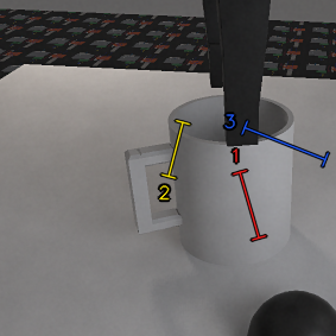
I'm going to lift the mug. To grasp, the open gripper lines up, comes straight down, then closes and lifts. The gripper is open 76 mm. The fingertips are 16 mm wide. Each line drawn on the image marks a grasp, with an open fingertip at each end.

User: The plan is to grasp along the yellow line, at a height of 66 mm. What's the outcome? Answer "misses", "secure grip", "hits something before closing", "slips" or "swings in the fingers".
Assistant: secure grip
